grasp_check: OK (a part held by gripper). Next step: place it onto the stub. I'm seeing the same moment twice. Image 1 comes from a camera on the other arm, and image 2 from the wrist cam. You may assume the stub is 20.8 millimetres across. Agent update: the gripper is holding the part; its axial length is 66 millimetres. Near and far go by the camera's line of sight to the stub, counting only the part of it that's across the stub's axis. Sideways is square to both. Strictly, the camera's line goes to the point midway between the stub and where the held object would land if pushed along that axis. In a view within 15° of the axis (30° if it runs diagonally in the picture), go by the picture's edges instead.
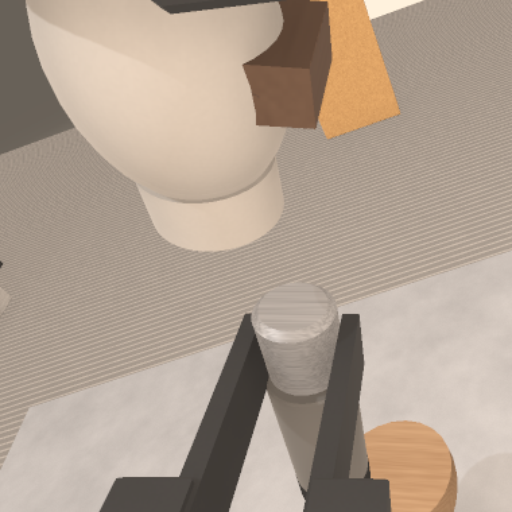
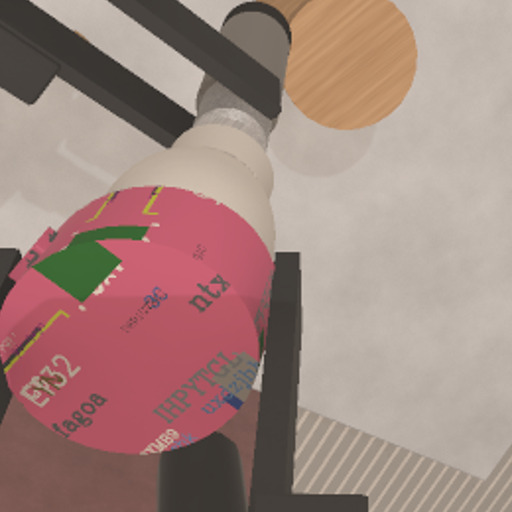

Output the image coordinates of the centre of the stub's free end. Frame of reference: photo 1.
(293, 305)

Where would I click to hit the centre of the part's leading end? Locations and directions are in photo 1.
(219, 207)

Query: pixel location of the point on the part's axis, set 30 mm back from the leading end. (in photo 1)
(175, 59)

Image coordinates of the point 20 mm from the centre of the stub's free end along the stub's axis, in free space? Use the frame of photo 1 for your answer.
(277, 240)

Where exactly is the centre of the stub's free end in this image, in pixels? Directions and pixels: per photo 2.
(227, 147)

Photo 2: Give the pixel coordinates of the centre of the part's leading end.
(220, 173)

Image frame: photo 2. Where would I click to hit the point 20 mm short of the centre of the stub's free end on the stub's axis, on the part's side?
(218, 183)

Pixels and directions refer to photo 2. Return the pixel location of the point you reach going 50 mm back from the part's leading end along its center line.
(154, 300)

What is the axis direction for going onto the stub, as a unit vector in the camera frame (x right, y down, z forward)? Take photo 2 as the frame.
[-0.01, -0.56, 0.83]

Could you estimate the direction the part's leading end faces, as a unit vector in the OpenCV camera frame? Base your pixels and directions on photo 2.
[0.10, -0.54, 0.84]

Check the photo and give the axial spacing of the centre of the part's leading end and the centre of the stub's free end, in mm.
31 mm

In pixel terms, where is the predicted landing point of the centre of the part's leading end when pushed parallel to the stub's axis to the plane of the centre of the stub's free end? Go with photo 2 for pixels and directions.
(235, 116)

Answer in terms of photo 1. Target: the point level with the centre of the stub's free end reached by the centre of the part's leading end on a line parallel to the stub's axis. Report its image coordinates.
(255, 317)

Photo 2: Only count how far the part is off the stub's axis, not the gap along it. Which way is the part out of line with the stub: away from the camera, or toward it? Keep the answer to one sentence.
It is out of line toward the camera.

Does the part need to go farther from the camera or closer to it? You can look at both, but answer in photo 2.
Farther from the camera, by 9 mm.
